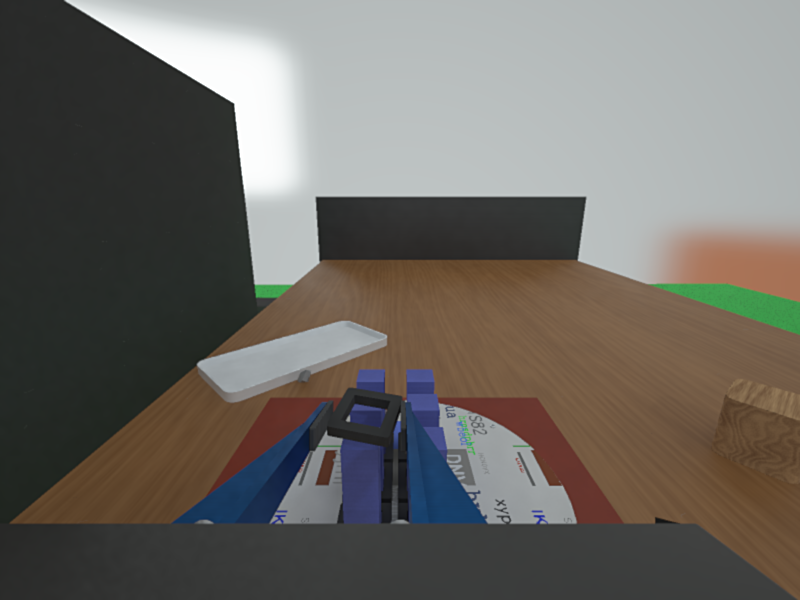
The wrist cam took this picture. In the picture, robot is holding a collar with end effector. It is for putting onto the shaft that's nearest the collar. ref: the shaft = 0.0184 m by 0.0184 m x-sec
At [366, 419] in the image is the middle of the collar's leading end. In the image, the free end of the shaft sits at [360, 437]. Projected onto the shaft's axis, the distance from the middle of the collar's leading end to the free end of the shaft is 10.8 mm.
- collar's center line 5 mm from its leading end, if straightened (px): [366, 411]
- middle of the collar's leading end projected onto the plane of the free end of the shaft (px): [367, 438]
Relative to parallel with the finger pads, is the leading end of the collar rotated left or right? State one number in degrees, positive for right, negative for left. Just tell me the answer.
-1
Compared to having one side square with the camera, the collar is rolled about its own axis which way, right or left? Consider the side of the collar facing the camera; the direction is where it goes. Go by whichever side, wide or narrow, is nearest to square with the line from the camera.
left
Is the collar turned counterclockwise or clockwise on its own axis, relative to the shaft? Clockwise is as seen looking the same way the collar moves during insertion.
clockwise
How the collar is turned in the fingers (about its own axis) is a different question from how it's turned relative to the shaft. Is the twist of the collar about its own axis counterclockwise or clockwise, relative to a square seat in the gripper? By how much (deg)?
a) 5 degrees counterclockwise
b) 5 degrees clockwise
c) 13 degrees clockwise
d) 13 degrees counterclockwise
c
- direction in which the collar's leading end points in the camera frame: [-0.02, 0.92, 0.40]
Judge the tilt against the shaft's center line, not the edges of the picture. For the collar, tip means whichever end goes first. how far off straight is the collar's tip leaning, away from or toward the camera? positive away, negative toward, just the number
+8°
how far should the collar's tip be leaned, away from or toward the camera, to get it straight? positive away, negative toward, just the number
-8°
